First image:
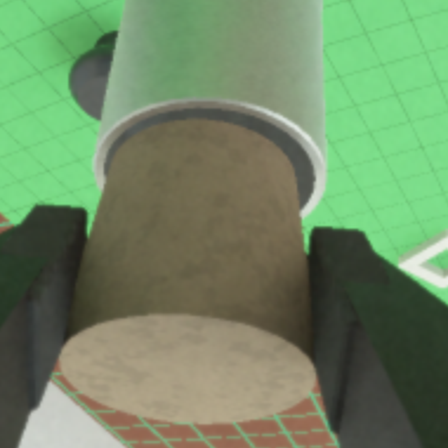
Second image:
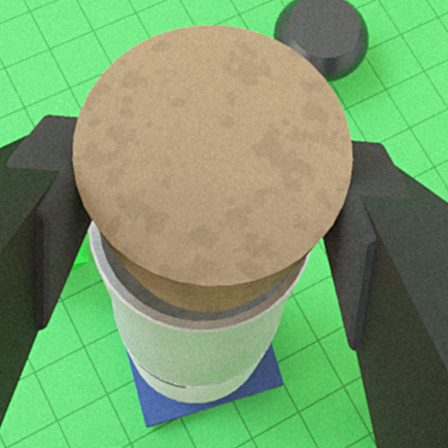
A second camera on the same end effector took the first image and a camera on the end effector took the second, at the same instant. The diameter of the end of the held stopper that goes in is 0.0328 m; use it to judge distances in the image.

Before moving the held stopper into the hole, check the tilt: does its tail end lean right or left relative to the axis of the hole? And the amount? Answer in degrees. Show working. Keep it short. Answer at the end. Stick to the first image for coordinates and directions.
Leading end at (202, 182)
30 mm back along its center line: (188, 355)
If it were straight, that would be at (188, 355)
The difference has a component of 0.0 px right
At about 7.3 px/mm, that's 0.0 / 7.3 = 0.0 mm
Its tail end leans asin(0.0 / 30) = 0° that way
So: 0°

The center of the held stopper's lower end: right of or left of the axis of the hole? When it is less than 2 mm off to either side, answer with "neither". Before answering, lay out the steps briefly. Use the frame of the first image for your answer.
Leading end at (202, 182), hole at (209, 180)
Gap along the axis ≈ 1.1 mm
Pushed straight in, it lands at (202, 176)
Its miss has a component of 6.5 px left
Scale that way ≈ 6.37 px/mm
Offset = 6.5 / 6.37 = 1.0 mm
So: neither

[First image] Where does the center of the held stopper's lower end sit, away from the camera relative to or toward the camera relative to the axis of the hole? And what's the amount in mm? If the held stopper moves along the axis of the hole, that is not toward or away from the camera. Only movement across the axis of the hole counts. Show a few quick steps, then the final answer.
The first image: leading end at (202, 182), hole at (209, 180)
The second image: leading end at (209, 222), hole at (203, 219)
Let g be the gap along the axis, d the offset away from the first image's camera, and s the offset to the right in the first image
s ≈ -1.0 mm
In the first image it looks 0.4 mm out along the axis: 0.79 g + 0.61 d = 0.4
In the second image it looks -0.5 mm out along the axis: 0.28 g + 0.96 d + 0.02 s = -0.5
Solving: g = 1.2 mm, d = -0.8 mm
So: toward, 0.8 mm
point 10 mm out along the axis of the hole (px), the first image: (205, 232)
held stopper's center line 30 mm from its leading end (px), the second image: (214, 157)
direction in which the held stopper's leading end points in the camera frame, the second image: [-0.10, 0.31, 0.95]
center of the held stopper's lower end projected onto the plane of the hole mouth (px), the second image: (208, 224)

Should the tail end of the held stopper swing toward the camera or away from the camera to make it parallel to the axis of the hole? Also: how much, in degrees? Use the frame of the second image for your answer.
0°

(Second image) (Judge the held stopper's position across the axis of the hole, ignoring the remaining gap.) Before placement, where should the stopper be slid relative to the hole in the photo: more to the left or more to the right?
It should be slid more to the left.
